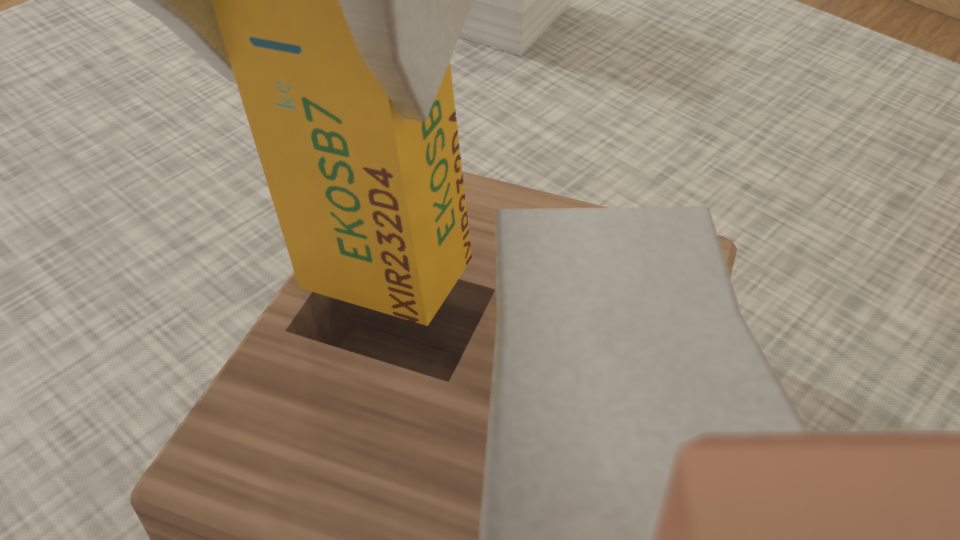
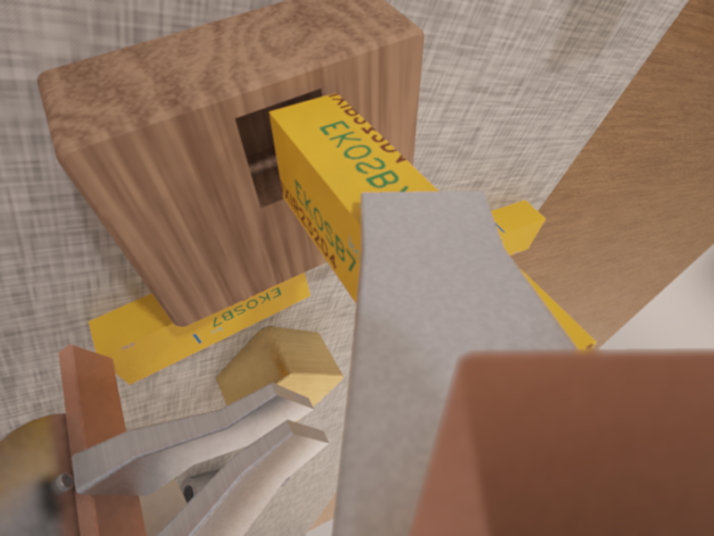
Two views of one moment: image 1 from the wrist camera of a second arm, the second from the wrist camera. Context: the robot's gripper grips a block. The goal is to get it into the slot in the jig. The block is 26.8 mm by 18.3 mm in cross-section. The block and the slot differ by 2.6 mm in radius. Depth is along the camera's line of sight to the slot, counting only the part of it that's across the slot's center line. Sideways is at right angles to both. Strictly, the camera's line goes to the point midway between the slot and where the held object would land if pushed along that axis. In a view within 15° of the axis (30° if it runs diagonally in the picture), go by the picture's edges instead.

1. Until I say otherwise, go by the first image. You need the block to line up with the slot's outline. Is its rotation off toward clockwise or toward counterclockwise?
It's off toward clockwise.

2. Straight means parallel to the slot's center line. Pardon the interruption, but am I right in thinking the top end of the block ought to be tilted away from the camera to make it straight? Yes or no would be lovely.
No

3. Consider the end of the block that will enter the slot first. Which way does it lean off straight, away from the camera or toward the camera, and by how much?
Toward the camera, 2°

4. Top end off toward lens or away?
away

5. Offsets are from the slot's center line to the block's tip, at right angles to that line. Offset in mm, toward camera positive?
-5 mm

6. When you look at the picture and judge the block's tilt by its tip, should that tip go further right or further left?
The tip should go further left.

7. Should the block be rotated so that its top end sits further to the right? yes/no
yes

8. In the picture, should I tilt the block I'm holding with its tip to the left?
Yes
